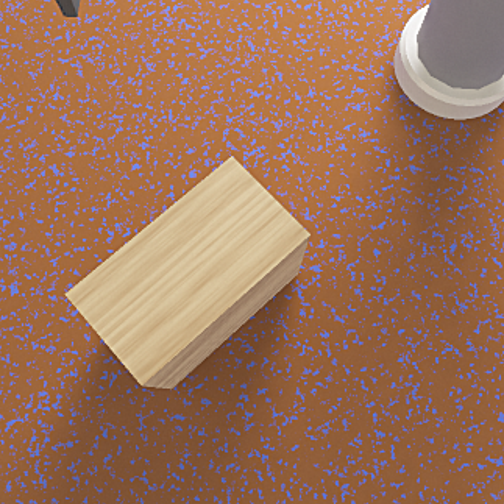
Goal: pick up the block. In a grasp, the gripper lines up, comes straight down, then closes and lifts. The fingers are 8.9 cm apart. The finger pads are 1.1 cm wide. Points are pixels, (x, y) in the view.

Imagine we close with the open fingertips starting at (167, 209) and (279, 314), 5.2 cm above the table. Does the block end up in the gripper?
Yes.
